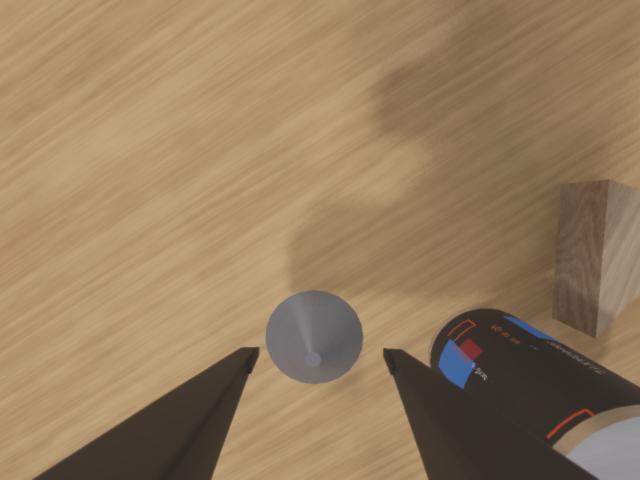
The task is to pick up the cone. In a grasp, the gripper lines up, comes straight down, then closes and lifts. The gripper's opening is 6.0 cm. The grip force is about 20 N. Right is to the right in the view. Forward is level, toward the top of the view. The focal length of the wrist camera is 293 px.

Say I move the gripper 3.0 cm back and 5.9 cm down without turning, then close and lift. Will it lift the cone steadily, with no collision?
No.

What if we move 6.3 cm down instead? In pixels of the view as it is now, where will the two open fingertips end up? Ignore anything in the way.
(278, 307) and (364, 308)

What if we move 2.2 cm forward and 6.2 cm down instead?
(278, 276) and (365, 277)

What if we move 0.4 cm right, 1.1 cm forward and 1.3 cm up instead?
(262, 340) and (398, 342)

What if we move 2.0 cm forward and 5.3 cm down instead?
(275, 282) and (367, 283)

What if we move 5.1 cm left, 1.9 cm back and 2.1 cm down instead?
(178, 363) and (284, 365)

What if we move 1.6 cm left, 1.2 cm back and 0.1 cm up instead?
(227, 374) and (349, 376)

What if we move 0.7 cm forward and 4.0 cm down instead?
(273, 309) and (370, 310)
